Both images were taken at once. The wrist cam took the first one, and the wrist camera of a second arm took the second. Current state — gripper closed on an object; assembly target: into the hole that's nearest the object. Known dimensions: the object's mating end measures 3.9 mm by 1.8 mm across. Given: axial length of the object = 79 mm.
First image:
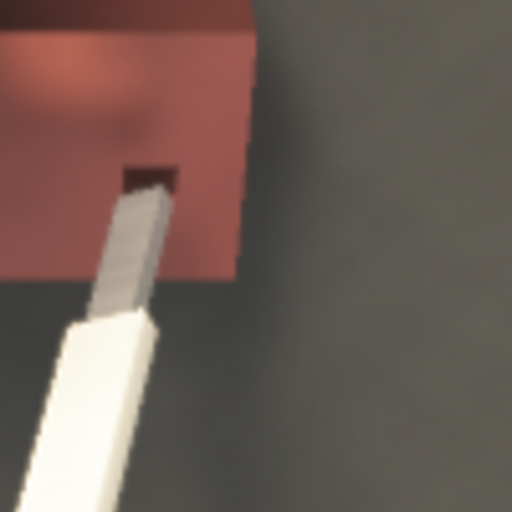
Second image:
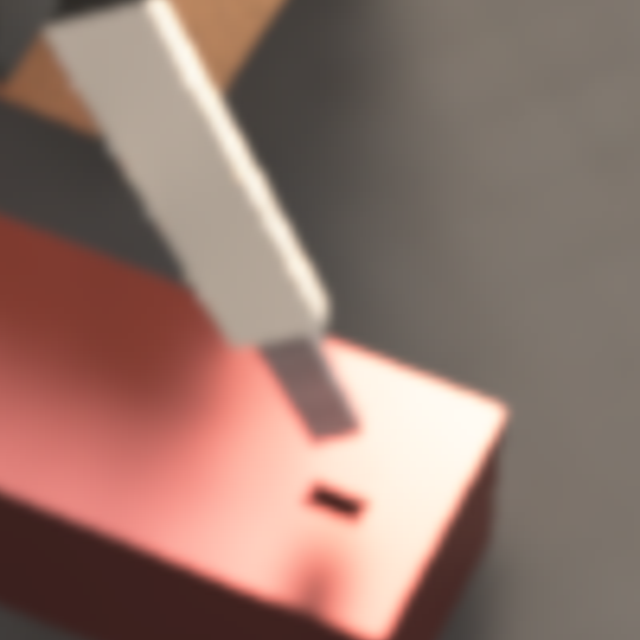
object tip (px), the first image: (146, 199)
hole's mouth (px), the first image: (149, 180)
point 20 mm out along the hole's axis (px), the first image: (164, 320)
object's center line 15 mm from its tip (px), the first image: (109, 342)
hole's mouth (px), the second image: (336, 502)
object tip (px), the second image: (337, 430)
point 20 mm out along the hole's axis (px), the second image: (339, 312)
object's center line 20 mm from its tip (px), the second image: (248, 271)
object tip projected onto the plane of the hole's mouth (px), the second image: (337, 481)
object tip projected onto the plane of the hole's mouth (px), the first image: (142, 162)
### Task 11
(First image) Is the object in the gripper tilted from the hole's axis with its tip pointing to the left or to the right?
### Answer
right
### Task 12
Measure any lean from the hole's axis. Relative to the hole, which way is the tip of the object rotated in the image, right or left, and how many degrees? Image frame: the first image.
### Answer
Right, 14 degrees
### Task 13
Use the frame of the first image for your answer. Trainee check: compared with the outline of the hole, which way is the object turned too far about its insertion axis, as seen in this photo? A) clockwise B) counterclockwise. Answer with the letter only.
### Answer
B
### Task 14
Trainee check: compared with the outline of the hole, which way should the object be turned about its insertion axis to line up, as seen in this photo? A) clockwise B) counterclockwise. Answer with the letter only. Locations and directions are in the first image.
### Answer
A
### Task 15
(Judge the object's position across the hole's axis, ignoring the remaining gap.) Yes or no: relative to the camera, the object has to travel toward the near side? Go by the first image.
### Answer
No
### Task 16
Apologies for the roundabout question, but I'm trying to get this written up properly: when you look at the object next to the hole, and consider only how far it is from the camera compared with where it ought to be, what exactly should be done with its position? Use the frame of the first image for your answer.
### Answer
Move it farther from the camera
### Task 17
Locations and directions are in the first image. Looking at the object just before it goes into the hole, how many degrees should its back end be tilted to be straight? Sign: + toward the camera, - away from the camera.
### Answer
+12°
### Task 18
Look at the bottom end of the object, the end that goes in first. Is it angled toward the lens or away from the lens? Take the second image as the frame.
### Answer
away
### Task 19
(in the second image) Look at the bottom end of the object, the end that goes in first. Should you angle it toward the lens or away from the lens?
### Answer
toward
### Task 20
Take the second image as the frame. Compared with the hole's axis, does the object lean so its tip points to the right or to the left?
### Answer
right
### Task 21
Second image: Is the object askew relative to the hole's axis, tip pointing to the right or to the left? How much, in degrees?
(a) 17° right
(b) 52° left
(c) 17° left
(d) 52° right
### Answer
a
